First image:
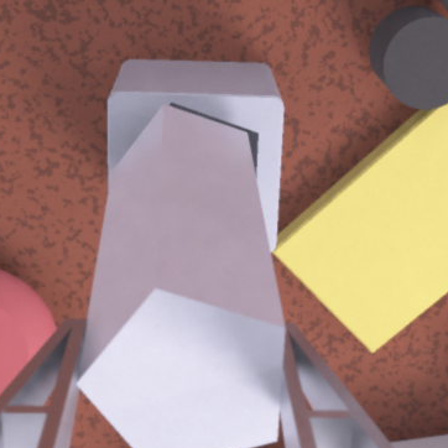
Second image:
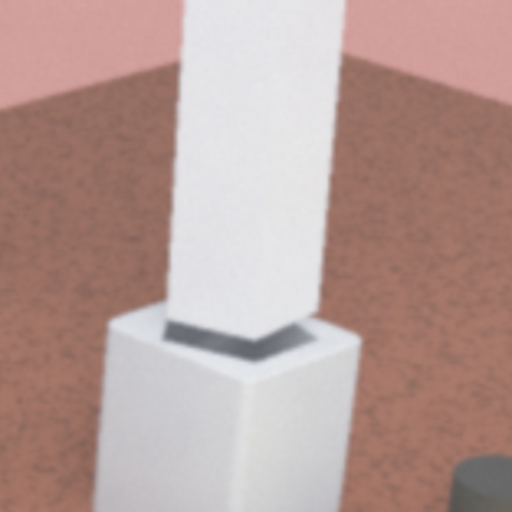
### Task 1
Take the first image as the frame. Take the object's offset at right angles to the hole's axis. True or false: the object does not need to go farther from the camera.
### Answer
False
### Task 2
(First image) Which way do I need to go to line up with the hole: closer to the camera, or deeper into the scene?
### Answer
Deeper into the scene.
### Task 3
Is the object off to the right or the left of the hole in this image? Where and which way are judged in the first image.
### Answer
The left
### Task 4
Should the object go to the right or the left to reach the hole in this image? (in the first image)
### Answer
The right
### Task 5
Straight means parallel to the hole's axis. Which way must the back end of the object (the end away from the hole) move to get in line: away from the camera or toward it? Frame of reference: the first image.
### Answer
Toward it
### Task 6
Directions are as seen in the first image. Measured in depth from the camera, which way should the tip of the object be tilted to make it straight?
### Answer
Away from the camera
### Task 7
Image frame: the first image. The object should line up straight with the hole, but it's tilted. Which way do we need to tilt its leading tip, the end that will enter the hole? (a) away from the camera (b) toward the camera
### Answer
a
